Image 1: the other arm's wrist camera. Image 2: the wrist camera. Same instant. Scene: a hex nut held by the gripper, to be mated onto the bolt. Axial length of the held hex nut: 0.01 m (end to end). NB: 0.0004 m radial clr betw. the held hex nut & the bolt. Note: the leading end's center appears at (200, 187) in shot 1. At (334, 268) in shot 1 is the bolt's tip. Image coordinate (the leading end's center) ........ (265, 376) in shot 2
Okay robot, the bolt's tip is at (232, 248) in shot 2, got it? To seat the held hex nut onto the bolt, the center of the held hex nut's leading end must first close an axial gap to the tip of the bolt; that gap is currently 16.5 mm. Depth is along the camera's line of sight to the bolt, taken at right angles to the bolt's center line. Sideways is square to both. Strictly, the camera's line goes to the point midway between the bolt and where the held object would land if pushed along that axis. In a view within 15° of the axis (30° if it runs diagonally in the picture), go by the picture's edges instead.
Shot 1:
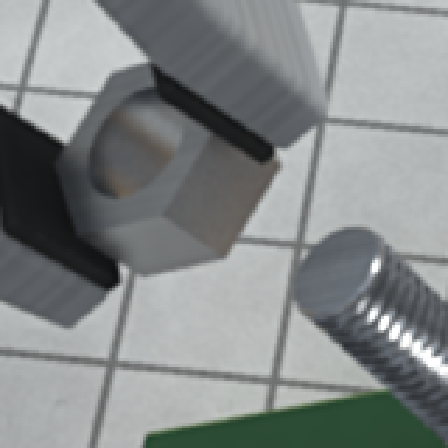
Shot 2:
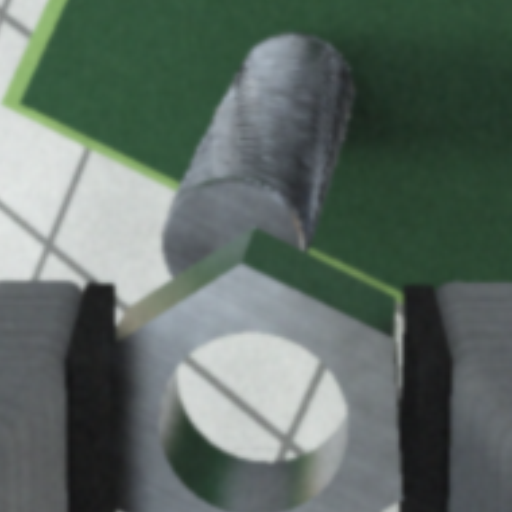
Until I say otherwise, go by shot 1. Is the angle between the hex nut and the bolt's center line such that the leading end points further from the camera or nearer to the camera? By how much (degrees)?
Further, 5°
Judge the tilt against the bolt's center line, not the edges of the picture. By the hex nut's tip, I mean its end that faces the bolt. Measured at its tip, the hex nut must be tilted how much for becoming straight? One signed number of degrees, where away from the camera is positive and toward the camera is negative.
-5°
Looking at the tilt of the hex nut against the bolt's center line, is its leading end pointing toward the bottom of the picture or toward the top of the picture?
Up
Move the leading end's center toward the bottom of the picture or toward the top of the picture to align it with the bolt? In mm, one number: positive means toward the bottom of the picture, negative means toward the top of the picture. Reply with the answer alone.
-3
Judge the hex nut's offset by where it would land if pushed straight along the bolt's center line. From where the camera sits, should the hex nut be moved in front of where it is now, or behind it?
in front
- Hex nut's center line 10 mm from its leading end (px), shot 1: (136, 142)
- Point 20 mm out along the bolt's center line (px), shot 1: (220, 161)
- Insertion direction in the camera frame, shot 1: [0.54, 0.54, 0.65]
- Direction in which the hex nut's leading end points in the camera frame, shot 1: [0.55, 0.42, 0.72]
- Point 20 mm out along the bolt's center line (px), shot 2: (189, 355)
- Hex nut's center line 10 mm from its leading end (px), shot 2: (253, 424)
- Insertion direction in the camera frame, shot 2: [0.13, -0.27, 0.95]
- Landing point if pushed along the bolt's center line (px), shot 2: (293, 286)
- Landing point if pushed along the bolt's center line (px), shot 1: (294, 273)
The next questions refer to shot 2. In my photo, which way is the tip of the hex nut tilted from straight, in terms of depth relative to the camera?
Away from the camera
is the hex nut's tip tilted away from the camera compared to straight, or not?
yes
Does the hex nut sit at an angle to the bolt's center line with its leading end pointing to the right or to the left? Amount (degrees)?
Left, 1°
